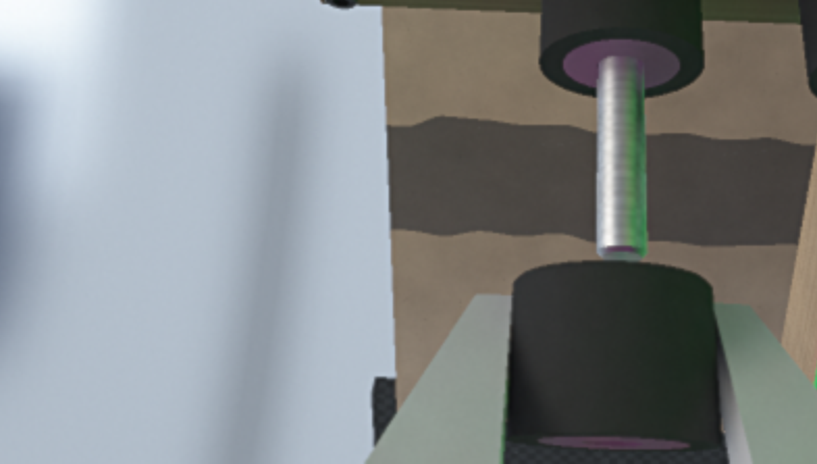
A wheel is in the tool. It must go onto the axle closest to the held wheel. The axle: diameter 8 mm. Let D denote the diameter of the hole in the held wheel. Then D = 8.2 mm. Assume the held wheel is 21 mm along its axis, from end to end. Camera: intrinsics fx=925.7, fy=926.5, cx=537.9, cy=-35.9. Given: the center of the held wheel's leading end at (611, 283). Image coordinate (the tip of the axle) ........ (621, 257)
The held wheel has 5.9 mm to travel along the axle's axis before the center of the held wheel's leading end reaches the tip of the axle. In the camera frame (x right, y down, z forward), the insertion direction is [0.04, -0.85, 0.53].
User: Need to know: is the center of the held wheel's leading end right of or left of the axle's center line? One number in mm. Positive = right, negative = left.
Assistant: -1
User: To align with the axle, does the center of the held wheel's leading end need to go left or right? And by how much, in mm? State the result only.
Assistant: right, 1 mm
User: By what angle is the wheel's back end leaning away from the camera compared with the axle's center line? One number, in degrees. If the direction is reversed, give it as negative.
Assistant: 1
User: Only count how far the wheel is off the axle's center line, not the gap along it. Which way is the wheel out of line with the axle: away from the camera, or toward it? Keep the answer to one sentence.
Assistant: It is out of line toward the camera.
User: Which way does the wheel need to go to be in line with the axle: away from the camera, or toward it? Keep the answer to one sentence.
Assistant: It needs to go away from the camera.
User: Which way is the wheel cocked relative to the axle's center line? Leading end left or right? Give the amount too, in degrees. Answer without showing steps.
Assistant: left, 1°
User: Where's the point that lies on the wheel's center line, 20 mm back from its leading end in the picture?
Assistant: (612, 436)
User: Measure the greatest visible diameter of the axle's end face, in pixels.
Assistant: 41 px
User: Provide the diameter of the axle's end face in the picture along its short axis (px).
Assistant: 11 px
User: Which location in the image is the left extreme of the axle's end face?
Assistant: (601, 256)
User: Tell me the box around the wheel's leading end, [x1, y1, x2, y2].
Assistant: [513, 258, 712, 303]
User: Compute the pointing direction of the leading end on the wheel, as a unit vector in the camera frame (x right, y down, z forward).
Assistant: [0.03, -0.86, 0.52]
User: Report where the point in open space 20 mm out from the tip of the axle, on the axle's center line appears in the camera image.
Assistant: (622, 397)
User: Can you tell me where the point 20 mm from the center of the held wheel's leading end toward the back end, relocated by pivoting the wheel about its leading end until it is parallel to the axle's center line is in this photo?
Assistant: (611, 436)
